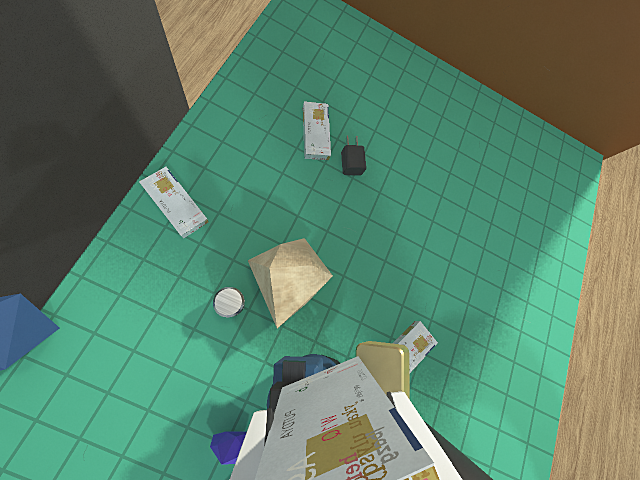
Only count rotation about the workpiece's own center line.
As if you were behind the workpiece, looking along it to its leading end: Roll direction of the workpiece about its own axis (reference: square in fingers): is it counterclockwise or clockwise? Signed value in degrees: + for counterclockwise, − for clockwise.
+14

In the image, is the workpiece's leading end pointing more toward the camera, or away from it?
Away
